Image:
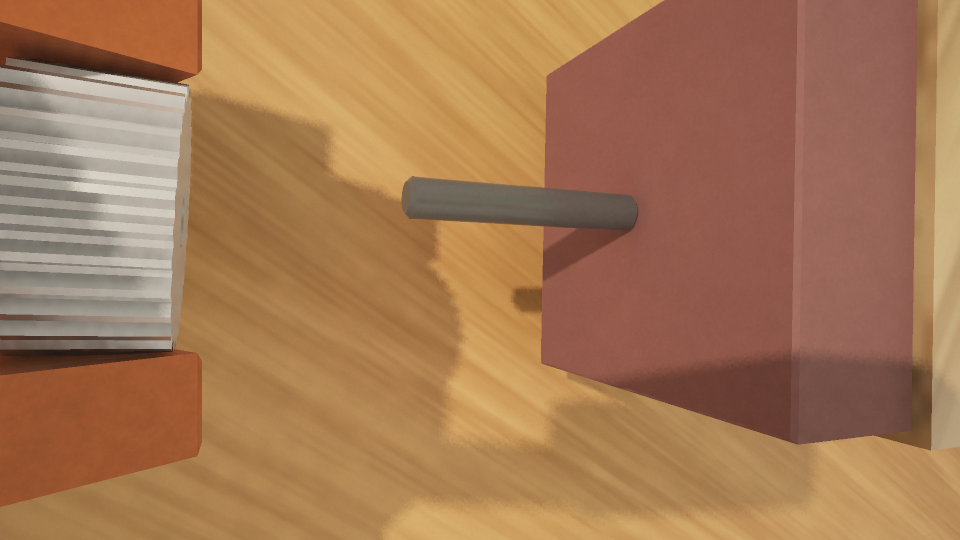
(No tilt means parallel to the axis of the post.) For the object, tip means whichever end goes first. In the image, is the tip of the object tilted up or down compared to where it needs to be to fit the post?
down
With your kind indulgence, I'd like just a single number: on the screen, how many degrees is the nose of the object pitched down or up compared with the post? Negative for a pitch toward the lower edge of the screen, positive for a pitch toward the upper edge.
-2°
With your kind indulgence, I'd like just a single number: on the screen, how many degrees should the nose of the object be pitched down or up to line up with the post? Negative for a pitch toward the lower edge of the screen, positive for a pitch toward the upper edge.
+2°
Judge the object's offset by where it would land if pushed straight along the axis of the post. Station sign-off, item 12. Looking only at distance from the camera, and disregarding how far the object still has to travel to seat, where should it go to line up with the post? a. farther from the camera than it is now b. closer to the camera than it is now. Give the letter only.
a
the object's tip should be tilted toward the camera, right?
yes
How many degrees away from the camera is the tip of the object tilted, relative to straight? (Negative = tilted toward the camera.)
2°
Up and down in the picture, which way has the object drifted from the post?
Down
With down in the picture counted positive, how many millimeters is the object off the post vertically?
5.2 mm
